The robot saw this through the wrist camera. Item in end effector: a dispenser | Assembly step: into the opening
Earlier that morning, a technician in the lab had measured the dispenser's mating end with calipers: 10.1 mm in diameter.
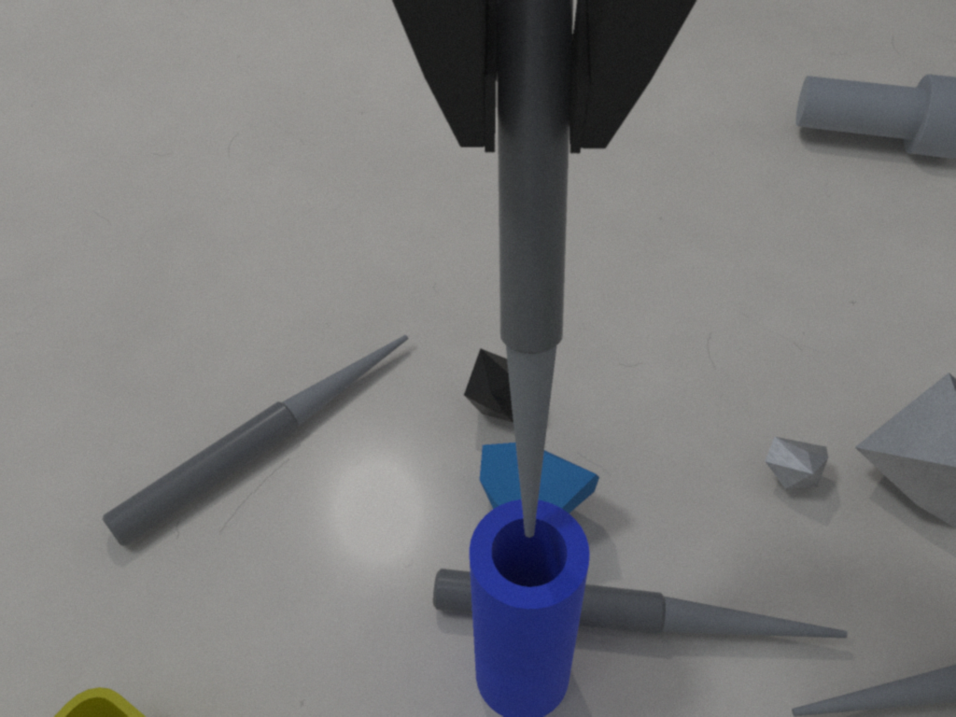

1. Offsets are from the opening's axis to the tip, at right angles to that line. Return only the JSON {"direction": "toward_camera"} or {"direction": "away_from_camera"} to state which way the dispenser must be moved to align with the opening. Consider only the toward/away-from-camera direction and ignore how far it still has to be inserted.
{"direction": "toward_camera"}
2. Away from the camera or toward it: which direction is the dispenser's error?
Away from the camera.
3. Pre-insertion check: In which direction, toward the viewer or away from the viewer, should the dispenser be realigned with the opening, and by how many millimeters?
Toward the viewer, 4.1 mm
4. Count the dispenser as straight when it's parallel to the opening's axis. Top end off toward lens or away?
away
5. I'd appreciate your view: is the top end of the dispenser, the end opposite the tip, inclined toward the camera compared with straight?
No
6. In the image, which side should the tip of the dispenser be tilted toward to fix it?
Left
